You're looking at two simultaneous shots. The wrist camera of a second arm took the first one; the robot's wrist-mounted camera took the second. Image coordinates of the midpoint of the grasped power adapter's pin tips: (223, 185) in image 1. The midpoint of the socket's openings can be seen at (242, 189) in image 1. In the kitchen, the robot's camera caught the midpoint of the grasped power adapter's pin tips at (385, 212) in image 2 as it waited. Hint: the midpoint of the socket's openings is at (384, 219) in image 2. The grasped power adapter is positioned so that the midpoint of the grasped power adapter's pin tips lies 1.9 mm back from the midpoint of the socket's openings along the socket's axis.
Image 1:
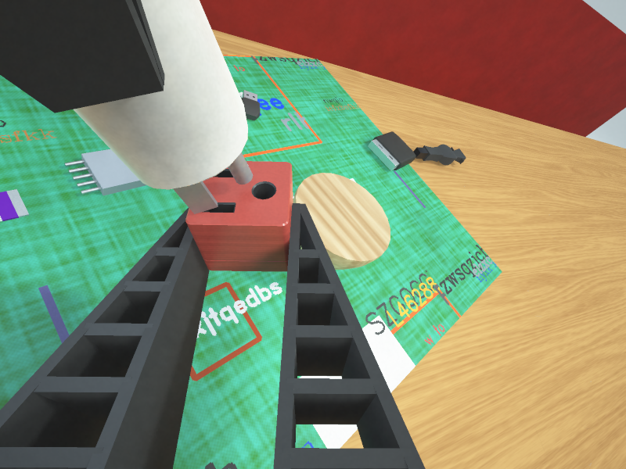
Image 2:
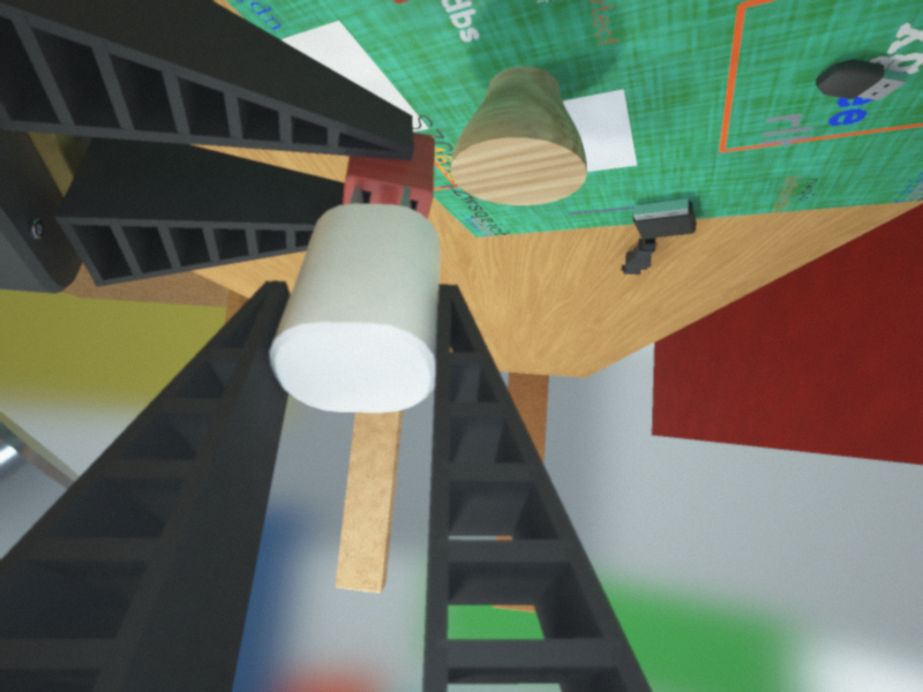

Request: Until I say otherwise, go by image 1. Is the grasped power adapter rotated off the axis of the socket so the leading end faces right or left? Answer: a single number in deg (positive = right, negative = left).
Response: 13

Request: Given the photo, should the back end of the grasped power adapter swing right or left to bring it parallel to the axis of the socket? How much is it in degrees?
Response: Right, 13 degrees

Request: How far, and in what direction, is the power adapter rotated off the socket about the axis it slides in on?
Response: 13 degrees counterclockwise

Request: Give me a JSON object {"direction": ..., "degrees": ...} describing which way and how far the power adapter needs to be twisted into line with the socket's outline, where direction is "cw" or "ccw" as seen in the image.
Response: {"direction": "cw", "degrees": 13}
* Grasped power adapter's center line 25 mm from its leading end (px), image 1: (173, 105)
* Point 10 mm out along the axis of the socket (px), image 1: (236, 161)
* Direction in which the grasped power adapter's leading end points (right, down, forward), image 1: [0.19, 0.53, 0.83]
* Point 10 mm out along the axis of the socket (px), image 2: (382, 246)
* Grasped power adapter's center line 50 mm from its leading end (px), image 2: (360, 342)
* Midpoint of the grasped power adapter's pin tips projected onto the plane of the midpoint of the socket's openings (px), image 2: (385, 207)
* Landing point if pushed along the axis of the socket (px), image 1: (225, 190)
